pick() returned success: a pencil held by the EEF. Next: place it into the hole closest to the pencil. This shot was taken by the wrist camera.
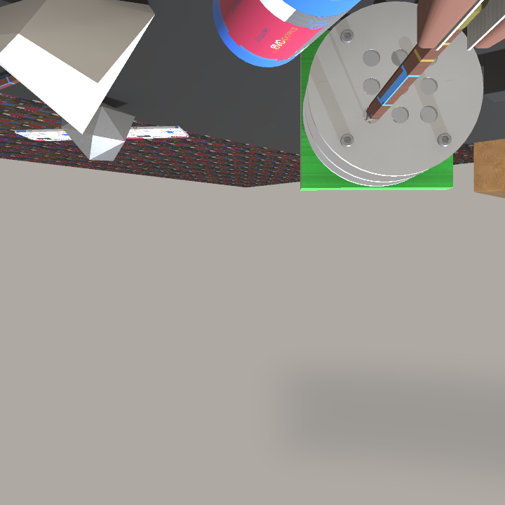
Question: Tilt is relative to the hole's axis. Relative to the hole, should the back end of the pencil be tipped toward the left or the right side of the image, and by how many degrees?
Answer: Toward the left side, 2 degrees
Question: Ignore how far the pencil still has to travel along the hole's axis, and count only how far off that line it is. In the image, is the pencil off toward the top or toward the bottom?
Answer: Bottom
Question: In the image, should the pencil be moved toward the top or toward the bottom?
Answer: Top
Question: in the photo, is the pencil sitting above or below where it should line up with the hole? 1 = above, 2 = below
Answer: 2
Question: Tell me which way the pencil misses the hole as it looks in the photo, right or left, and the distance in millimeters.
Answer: Left, 2.1 millimeters
